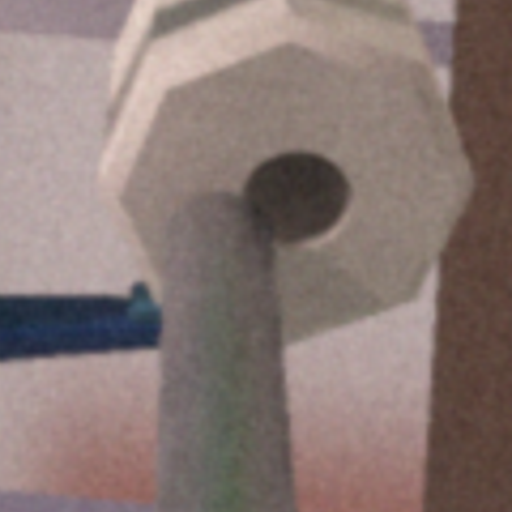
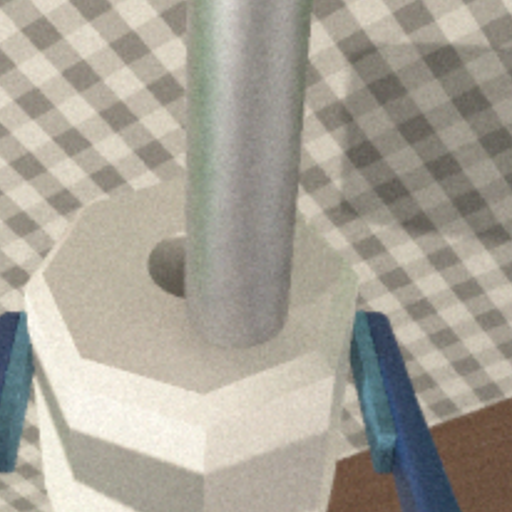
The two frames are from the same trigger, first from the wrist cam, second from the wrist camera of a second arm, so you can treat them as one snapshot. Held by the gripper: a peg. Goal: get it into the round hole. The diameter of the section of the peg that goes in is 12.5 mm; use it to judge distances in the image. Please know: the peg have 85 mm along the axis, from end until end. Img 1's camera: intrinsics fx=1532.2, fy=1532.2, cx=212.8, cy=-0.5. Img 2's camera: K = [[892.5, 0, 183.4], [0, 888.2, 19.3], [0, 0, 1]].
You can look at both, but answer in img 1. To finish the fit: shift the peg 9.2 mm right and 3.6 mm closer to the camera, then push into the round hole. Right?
Yes. It's already straight, so go ahead.
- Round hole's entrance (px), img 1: (296, 201)
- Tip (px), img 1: (219, 239)
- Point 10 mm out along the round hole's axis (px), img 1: (302, 246)
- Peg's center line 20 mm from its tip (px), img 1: (221, 338)
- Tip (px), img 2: (236, 307)
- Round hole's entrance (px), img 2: (197, 263)
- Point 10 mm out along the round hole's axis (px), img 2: (197, 203)
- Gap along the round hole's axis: 1.2 mm
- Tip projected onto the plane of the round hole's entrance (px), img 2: (235, 314)
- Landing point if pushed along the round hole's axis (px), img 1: (218, 234)
